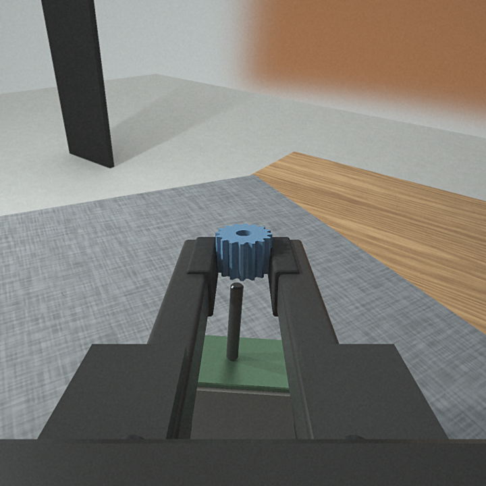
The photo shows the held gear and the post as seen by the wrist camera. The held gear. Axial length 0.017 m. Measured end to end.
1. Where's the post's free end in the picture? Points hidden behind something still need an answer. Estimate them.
(237,284)
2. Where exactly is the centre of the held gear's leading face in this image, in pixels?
(243,268)
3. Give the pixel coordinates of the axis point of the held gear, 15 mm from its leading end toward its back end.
(243,236)
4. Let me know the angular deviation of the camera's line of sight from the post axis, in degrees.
60.9°
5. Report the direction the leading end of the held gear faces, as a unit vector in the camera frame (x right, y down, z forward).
[0.00, 0.92, 0.39]
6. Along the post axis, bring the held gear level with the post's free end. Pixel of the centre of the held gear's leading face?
(241,296)
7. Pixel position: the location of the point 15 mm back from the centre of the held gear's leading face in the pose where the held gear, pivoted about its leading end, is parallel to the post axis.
(246,236)
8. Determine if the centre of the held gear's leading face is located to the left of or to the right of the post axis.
right
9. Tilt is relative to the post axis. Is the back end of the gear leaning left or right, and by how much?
Left, 3.8°
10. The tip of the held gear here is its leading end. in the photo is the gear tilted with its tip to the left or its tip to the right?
right
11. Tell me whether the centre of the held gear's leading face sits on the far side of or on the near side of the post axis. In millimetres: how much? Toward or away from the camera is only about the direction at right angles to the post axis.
near side, 10.4 mm
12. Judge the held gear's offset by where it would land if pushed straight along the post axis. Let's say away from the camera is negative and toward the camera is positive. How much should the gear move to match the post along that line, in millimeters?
-10.4 mm
